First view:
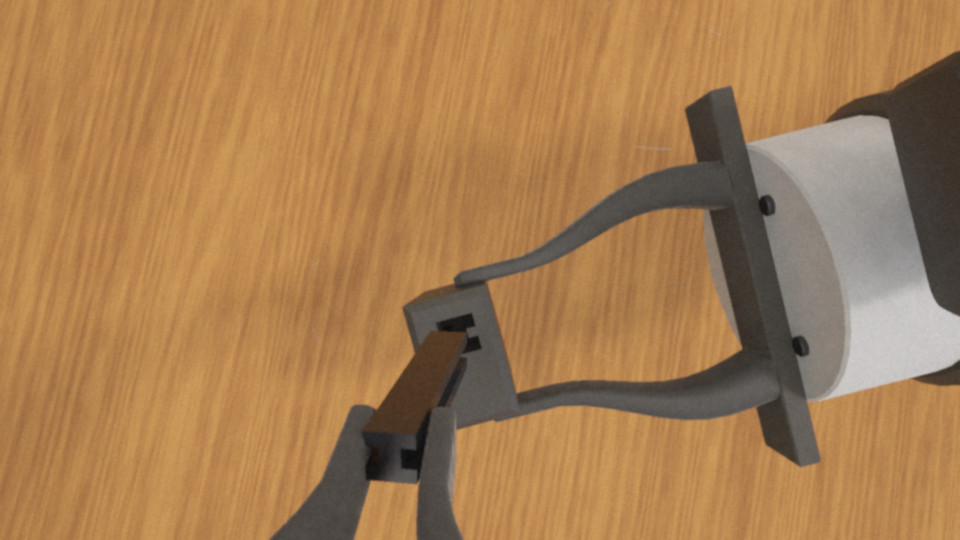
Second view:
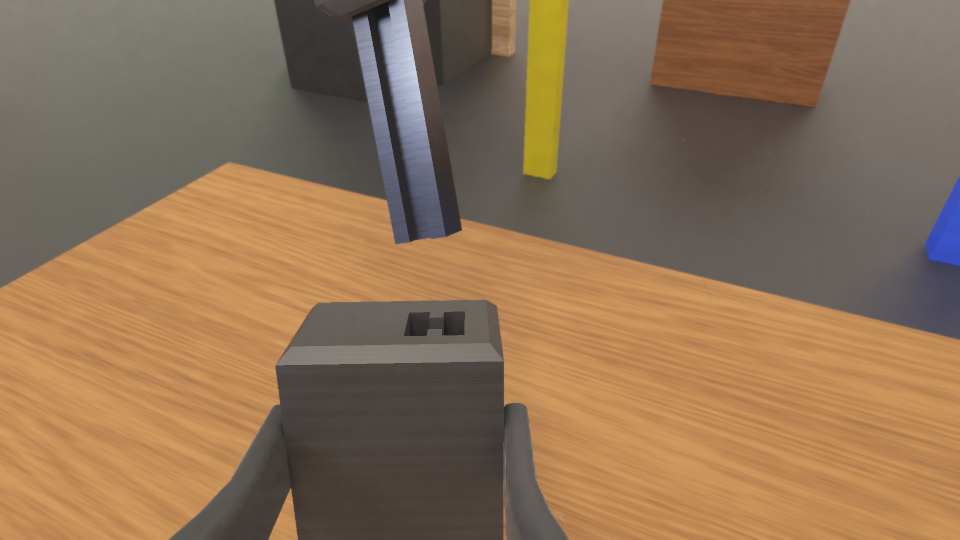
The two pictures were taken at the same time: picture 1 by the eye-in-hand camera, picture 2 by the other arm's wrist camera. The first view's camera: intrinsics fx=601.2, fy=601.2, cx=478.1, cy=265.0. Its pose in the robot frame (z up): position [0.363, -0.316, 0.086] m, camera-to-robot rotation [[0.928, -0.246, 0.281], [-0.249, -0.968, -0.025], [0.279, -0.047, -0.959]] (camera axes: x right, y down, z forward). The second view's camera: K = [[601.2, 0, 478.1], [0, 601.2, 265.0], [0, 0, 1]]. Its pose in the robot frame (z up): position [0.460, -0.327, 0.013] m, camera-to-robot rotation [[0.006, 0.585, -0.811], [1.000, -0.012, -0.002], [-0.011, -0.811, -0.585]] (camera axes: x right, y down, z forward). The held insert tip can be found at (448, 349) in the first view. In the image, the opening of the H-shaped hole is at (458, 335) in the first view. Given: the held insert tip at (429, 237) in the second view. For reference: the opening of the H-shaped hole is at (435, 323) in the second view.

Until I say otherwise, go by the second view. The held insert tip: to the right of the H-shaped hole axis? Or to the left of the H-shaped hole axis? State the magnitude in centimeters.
0.04 cm left
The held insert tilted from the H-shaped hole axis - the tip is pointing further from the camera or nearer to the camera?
nearer
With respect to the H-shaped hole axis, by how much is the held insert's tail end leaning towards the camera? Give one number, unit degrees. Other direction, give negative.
-11
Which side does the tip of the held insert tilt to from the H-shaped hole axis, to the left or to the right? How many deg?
8° right
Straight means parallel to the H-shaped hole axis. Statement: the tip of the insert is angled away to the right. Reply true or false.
true
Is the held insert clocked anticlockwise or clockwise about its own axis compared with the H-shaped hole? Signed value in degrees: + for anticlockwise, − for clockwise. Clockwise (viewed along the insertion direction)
-16
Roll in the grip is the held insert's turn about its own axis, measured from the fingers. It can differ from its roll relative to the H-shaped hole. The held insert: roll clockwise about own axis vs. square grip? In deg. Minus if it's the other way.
-1
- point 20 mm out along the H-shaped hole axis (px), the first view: (454, 350)
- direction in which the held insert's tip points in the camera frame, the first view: [0.15, -0.22, 0.96]
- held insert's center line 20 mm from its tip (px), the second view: (403, 94)
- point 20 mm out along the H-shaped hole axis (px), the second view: (430, 188)
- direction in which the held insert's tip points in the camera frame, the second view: [0.17, 0.98, 0.13]
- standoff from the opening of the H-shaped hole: 1.26 cm
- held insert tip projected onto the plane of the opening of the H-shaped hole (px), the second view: (432, 318)
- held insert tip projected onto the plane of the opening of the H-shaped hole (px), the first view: (452, 339)
